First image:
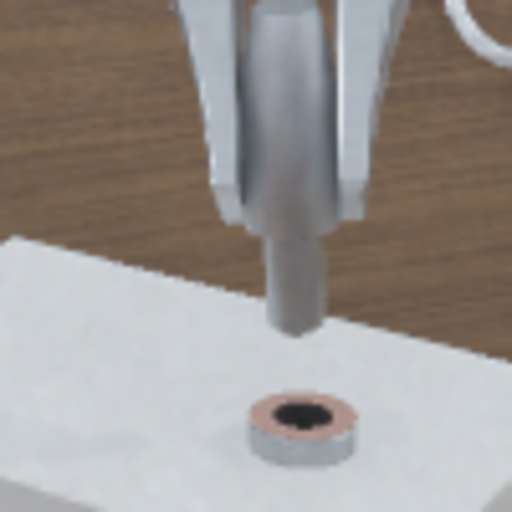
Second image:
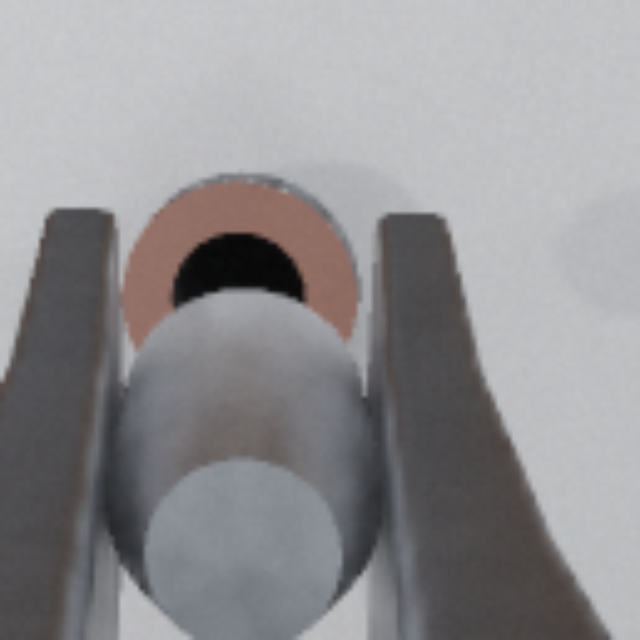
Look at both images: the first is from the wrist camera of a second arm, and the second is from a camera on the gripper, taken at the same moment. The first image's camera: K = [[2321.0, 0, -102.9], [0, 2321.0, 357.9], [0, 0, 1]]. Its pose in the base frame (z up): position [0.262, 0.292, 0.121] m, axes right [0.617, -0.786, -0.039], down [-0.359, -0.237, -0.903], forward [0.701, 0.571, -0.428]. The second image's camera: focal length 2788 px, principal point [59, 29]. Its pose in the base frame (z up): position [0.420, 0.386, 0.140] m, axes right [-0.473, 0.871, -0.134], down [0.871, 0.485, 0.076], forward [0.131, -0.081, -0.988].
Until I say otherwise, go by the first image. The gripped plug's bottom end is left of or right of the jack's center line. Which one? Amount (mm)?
0.9 mm left
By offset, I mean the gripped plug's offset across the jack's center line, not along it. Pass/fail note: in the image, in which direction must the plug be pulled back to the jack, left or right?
Right
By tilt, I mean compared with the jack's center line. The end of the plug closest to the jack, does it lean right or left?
It leans right.
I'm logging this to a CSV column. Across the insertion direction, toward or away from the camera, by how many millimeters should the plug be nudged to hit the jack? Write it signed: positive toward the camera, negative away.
0.7
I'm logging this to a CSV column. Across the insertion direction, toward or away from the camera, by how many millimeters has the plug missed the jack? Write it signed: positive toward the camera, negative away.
-0.7
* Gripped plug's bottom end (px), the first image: [296, 328]
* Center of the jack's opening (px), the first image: [302, 415]
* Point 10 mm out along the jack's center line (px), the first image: [306, 321]
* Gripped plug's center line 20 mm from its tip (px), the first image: [289, 131]
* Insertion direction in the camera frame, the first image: [0.04, 0.90, 0.43]
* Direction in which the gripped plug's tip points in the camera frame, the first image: [0.10, 0.90, 0.42]
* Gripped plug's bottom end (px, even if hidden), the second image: [245, 353]
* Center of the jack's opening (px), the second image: [238, 298]
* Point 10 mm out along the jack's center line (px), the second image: [221, 340]
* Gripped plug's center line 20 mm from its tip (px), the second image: [243, 464]
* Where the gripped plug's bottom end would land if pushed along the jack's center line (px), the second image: [258, 314]
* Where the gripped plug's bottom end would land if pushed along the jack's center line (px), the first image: [293, 412]
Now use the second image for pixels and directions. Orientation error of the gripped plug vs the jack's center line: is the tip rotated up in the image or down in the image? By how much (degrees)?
0°
